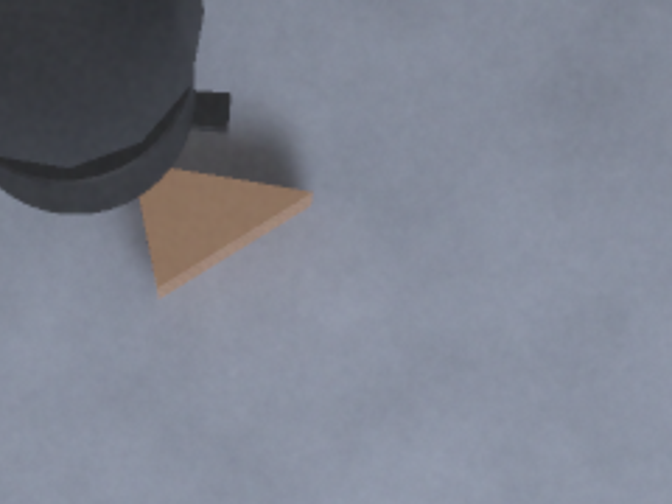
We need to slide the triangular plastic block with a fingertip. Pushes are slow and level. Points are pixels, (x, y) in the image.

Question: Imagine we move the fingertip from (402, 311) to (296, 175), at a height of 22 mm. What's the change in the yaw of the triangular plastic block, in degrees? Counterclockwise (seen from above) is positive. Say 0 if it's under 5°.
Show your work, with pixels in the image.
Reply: In the image, it goes mostly up.
The center of mass is at (201, 220).
The push's line passes right of the center of mass.
Pushing up, right of the center of mass, turns it counterclockwise.
Answer: 22
